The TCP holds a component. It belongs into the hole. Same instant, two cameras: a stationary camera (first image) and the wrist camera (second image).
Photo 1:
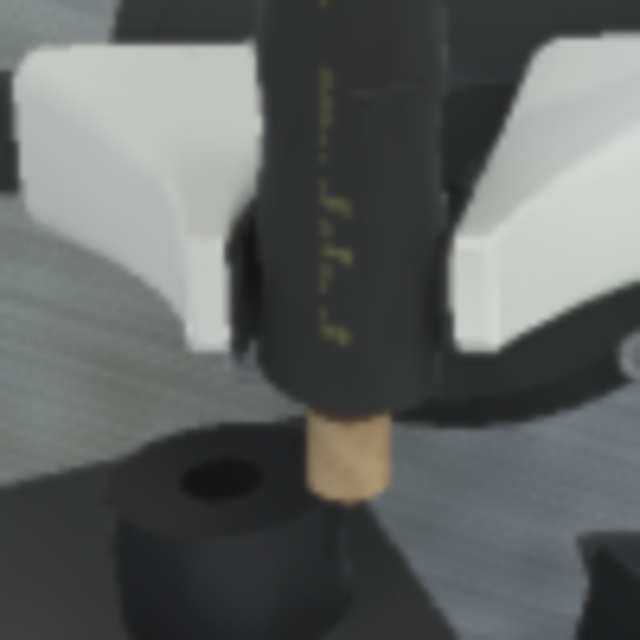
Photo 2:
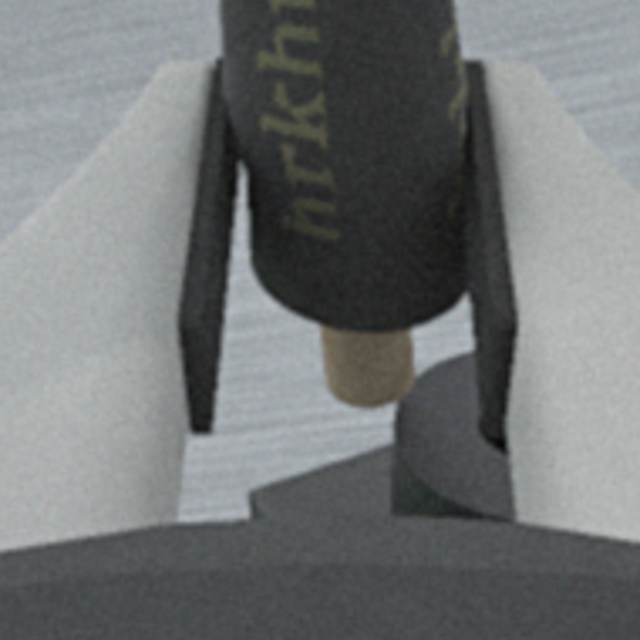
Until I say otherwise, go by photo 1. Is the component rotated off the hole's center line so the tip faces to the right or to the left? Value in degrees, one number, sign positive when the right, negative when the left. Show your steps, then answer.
Tip at (348, 482)
30 mm back along its center line: (349, 133)
If it were straight, that would be at (313, 136)
The difference has a component of 36.2 px to the right
At about 13.3 px/mm, that's 36.2 / 13.3 = 2.7 mm
Its rear end leans asin(2.7 / 30) = 5° that way, so its tip points to the left
=> -5
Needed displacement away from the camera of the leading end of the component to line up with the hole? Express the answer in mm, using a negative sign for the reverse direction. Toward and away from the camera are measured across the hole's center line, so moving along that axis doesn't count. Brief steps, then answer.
Photo 1: tip at (348, 482), hole at (221, 479)
Photo 2: tip at (370, 380), hole at (526, 426)
Let g be the gap along the axis, d the offset away from photo 1's camera, and s the offset to the right in photo 1
s ≈ 9.9 mm
In photo 1 it looks -1.3 mm out along the axis: 0.87 g + 0.49 d - 0.01 s = -1.3
In photo 2 it looks 1.9 mm out along the axis: 0.77 g - 0.59 d - 0.25 s = 1.9
Solving: g = 1.6 mm, d = -5.3 mm
=> 5.3
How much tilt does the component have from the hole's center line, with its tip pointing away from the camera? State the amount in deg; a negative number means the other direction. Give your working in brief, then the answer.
Tip at (348, 482)
30 mm back along its center line: (349, 133)
If it were straight, that would be at (313, 136)
The difference has a component of 0.2 px further from the camera
At about 5.8 px/mm, that's 0.2 / 5.8 = 0.0 mm
Its rear end leans asin(0.0 / 30) = 0° that way
=> 0
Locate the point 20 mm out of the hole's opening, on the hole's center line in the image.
(195, 255)
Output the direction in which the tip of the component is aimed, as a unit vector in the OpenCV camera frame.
[0.02, 0.85, 0.53]
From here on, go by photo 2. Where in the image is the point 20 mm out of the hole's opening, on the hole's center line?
(551, 173)
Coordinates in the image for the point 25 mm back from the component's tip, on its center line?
(340, 58)
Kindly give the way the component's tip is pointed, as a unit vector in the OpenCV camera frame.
[0.08, 0.85, 0.52]
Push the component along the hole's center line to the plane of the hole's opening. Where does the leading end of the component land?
(370, 397)
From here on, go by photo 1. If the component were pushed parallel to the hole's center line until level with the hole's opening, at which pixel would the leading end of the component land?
(350, 499)
